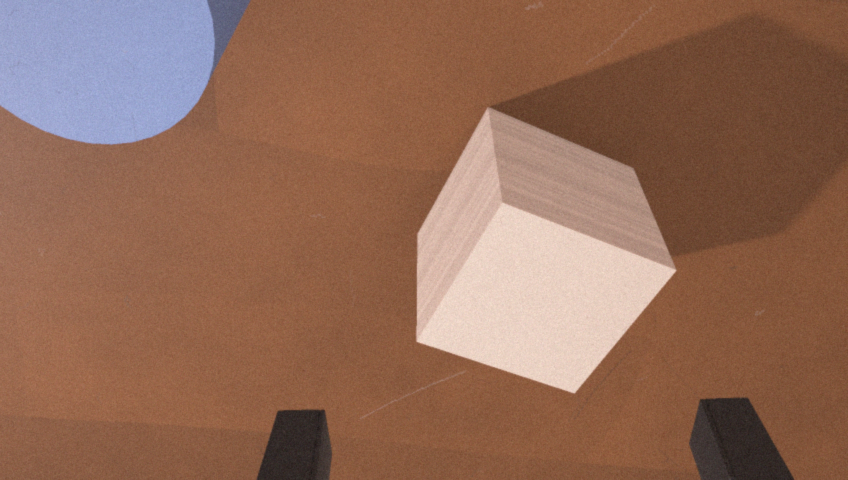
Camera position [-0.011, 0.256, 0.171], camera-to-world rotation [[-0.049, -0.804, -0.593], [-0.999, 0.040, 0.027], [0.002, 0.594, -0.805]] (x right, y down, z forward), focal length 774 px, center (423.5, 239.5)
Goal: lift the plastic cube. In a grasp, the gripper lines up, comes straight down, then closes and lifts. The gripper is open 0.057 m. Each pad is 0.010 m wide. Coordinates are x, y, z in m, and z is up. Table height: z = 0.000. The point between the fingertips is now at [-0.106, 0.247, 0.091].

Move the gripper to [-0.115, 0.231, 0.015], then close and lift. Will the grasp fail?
No.

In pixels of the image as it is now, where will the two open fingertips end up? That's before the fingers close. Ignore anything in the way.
[425, 203] and [662, 196]

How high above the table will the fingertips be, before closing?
0.015 m
